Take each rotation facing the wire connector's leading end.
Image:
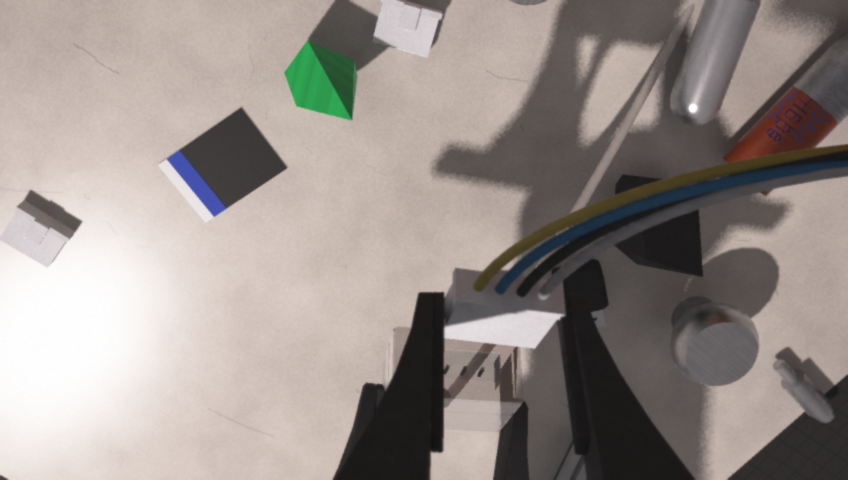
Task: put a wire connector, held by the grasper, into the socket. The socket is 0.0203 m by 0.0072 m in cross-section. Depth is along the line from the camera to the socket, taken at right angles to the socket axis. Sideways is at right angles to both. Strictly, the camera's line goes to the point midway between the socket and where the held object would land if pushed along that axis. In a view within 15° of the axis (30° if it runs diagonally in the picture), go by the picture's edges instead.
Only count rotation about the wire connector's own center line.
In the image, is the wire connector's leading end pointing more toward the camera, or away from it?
away
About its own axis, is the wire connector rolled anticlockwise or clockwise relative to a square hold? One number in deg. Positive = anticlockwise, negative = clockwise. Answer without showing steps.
-0.5
